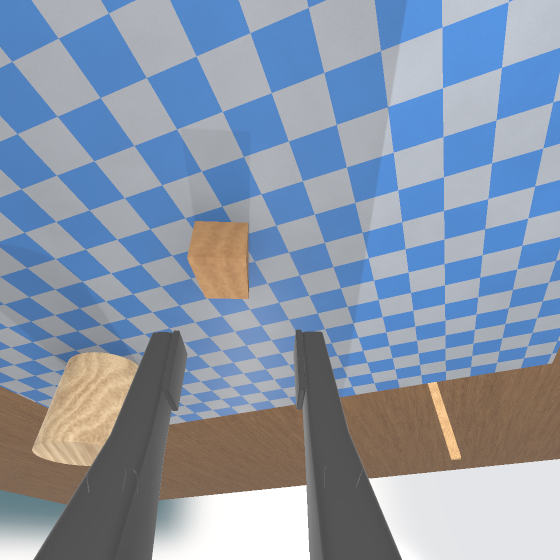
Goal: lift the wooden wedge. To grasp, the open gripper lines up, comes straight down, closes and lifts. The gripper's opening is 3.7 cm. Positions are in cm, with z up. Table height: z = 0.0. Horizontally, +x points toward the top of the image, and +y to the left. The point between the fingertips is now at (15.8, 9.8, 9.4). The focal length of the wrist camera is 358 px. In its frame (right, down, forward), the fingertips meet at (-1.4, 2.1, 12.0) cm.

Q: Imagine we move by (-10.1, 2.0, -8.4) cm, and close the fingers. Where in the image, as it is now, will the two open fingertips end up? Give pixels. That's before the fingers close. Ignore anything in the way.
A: (203, 315) and (256, 315)

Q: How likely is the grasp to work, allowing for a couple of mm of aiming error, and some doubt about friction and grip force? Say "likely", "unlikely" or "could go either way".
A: unlikely
